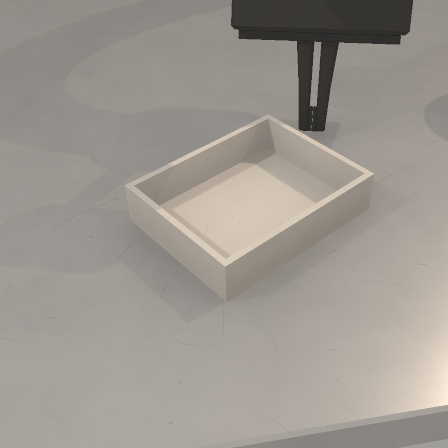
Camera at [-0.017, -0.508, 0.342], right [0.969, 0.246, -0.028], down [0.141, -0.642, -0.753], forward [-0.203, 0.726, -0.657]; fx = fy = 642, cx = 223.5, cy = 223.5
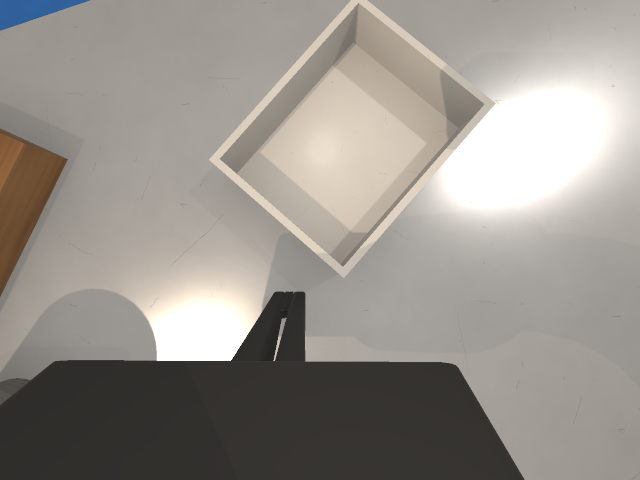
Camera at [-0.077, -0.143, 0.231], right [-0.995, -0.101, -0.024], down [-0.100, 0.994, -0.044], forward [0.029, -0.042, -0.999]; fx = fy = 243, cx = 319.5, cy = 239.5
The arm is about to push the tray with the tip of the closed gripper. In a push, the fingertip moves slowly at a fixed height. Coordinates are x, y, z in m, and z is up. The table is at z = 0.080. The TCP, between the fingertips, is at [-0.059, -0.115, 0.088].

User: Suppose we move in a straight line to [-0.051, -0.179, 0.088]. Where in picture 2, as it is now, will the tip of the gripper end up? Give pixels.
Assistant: [287, 186]

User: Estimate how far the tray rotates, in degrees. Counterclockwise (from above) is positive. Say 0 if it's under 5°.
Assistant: -13

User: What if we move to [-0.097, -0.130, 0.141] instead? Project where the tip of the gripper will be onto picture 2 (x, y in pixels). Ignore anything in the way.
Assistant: [376, 289]
